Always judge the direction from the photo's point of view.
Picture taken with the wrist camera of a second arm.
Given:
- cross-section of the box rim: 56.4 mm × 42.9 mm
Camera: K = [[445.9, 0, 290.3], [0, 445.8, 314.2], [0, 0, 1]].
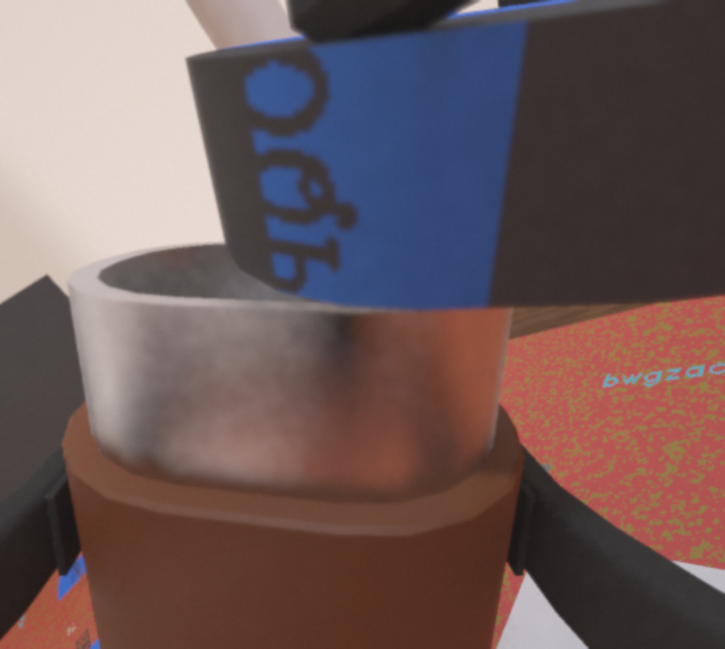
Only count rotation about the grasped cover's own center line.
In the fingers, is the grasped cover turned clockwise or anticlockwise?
Anticlockwise
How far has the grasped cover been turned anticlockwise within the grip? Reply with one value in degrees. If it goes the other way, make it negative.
33
